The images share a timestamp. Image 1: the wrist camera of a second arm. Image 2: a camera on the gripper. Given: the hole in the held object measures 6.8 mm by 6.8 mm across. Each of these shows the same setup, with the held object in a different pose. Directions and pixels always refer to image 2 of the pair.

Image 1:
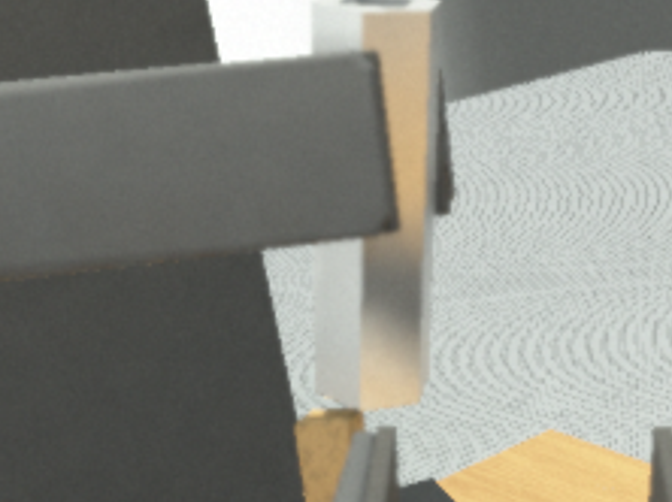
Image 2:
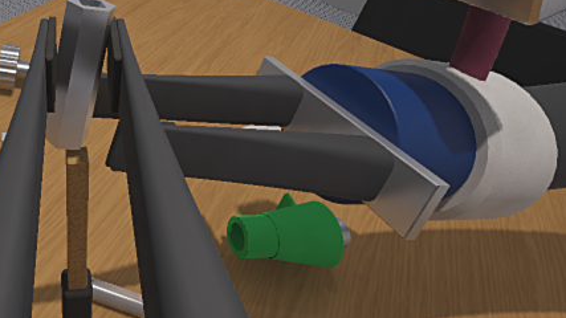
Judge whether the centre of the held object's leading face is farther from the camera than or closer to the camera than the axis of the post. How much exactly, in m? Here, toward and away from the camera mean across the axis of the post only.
farther, 0.004 m

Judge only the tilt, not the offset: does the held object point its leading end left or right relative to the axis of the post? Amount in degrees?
left, 10.3°

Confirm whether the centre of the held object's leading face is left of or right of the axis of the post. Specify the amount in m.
left, 0.004 m

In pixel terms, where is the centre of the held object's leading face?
[64, 138]

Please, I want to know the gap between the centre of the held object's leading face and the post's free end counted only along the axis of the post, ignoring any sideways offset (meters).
0.002 m

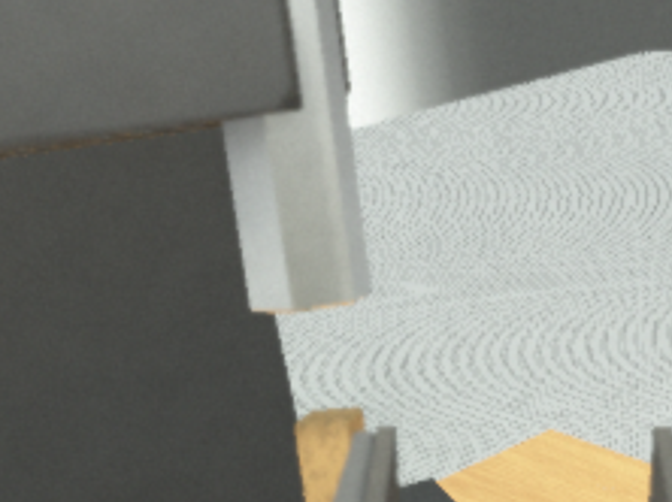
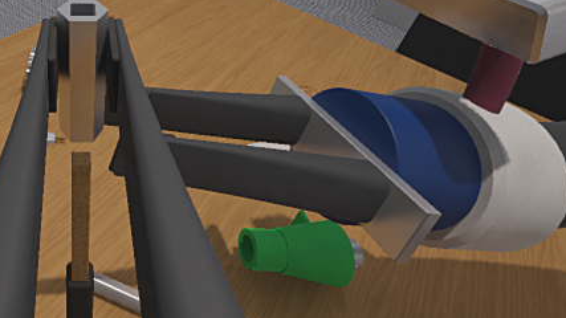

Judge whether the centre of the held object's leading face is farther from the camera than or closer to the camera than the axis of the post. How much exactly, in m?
0.000 m

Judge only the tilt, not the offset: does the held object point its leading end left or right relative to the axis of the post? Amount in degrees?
0.0°

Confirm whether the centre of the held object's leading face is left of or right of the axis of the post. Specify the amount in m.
0.000 m

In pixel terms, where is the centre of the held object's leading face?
[81, 129]

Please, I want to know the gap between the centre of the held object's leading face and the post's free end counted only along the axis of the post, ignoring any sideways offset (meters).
0.013 m
